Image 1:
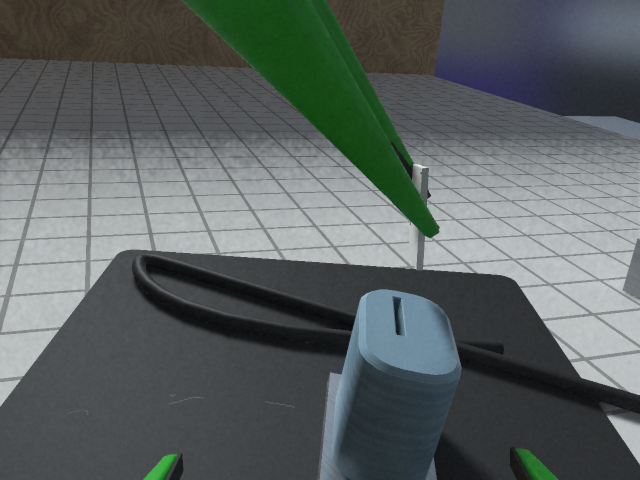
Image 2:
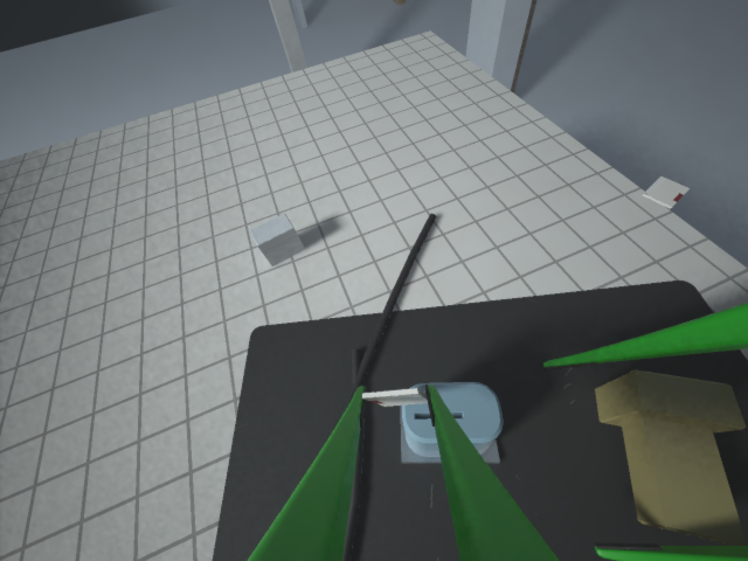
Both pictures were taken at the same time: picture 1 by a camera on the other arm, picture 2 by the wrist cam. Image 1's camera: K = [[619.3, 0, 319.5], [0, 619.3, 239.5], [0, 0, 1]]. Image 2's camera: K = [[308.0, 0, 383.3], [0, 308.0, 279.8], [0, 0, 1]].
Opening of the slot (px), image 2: (438, 415)
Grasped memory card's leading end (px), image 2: (407, 402)
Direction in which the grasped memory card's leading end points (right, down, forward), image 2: [0.30, 0.45, 0.84]
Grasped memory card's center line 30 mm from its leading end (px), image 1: (420, 172)
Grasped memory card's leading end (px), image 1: (415, 262)
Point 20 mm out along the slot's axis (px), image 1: (414, 258)
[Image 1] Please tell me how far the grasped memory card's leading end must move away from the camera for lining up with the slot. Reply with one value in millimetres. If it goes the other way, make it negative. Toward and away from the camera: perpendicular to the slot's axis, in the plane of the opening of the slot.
-15.7
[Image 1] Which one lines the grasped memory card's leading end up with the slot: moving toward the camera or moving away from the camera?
Toward
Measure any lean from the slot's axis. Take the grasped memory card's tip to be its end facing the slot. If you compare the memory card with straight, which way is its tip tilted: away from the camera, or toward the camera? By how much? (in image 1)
Toward the camera, 10 degrees
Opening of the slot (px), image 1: (399, 315)
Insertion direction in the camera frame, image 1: [-0.19, 0.91, 0.37]
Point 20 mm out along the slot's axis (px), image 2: (440, 403)
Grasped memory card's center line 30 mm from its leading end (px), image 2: (390, 394)
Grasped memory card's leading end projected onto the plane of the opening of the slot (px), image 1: (406, 295)
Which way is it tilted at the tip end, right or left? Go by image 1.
right
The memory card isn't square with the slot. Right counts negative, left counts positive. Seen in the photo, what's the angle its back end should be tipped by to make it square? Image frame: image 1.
-12°
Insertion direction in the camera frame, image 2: [0.10, 0.62, 0.78]
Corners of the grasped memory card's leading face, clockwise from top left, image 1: (408, 255), (414, 255), (423, 270), (416, 270)
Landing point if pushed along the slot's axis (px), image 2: (408, 409)
